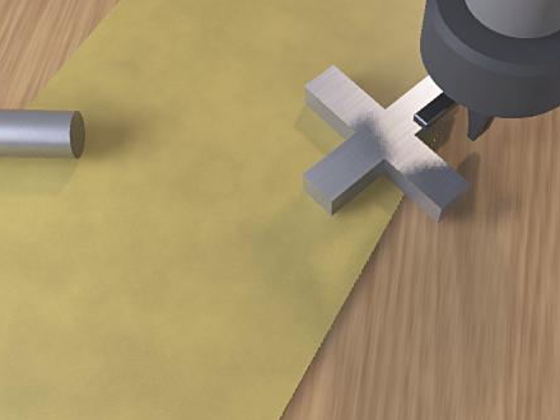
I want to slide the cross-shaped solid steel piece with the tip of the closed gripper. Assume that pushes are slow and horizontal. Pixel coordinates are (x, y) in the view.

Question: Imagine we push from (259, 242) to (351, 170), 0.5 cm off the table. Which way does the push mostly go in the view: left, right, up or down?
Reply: right

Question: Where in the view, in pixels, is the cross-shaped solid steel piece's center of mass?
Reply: (383, 141)

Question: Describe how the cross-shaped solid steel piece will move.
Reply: It slides along with almost no turn.
